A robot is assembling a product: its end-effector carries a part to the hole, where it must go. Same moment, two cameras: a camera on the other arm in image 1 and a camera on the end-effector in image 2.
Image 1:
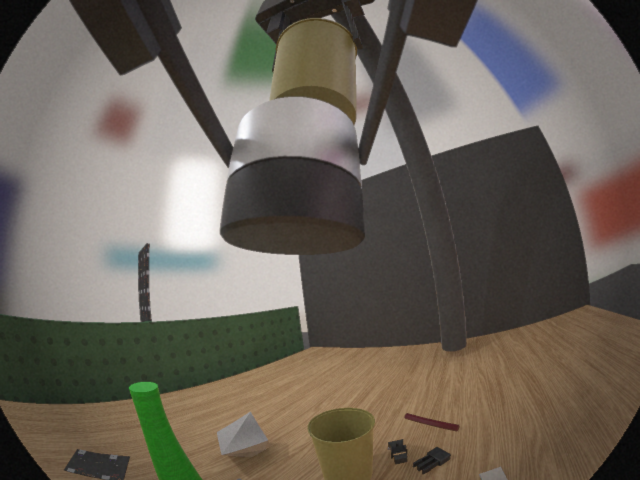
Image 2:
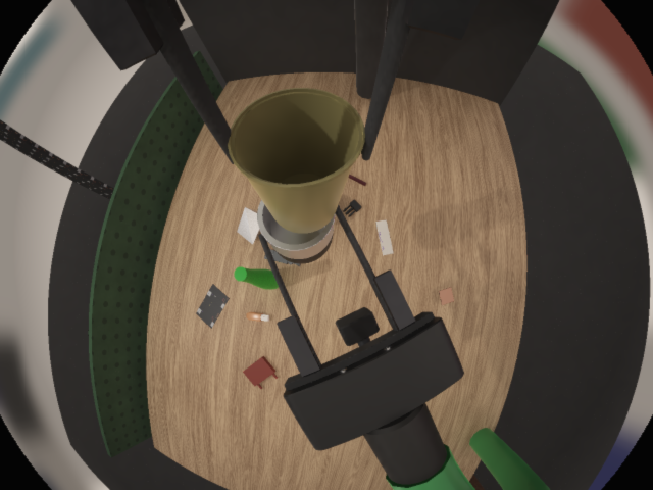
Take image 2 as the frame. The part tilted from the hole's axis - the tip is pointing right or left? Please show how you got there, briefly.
Tip at (303, 201)
50 mm back along its center line: (298, 160)
If it were straight, that would be at (295, 159)
The difference has a component of 2.7 px right
At about 1.91 px/mm, that's 2.7 / 1.91 = 1.4 mm
Its back end leans asin(1.4 / 50) = 2° that way, so its tip points left
=> left
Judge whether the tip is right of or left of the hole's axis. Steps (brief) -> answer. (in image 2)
Tip at (303, 201), hole at (295, 211)
Gap along the axis ≈ 14.7 mm
Pushed straight in, it lands at (305, 209)
Its miss has a component of 10.0 px right
Scale that way ≈ 1.29 px/mm
Offset = 10.0 / 1.29 = 7.8 mm
=> right
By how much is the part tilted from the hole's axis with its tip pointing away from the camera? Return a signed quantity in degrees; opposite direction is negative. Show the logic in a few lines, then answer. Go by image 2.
If it were straight, the part would be seen about 27° from end-on
It's seen about 26° from end-on
Its back end leans 27 - 26 = 1° towards the camera, so its tip points away from the camera
=> +1
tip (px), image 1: (311, 118)
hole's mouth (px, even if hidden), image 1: (296, 140)
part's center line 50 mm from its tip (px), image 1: (315, 68)
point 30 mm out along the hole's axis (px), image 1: (299, 103)
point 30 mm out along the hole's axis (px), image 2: (289, 193)
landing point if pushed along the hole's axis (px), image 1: (311, 138)
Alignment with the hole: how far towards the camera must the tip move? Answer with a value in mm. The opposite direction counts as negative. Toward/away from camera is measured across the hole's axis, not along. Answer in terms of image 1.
-2.2
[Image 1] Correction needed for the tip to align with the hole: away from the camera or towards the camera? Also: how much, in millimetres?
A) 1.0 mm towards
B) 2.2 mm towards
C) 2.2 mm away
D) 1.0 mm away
C
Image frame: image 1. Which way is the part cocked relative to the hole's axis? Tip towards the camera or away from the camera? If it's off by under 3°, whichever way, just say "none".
none
